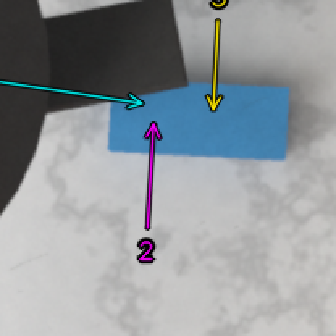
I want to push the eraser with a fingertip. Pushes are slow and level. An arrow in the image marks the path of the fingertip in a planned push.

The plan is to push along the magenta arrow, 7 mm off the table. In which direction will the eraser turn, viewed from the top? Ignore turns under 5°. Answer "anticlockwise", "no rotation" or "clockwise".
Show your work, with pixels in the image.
The push goes from [147, 228] to [153, 124].
In the image, it goes mostly up.
The center of mass is at [199, 120].
The push's line passes left of the center of mass.
Pushing up, left of the center of mass, turns it clockwise.
Answer: clockwise
